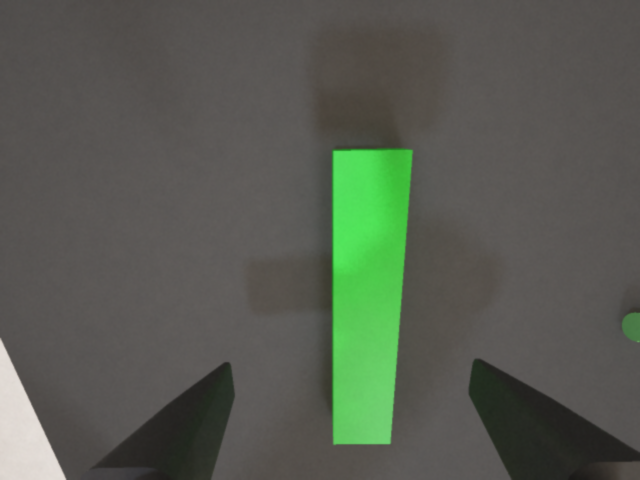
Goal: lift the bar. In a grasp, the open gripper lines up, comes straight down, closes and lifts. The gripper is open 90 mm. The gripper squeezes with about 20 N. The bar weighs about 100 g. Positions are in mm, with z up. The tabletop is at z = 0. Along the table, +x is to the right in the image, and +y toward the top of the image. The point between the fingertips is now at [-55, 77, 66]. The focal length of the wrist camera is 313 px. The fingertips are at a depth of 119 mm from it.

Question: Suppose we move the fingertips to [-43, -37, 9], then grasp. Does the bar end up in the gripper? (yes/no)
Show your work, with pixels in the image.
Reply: Open fingertips: [289, 452] and [423, 451]
Their height above the table: 9 mm
Way in: clear.
Between the pads: nothing. They close 11 mm to the side of it.
Answer: no
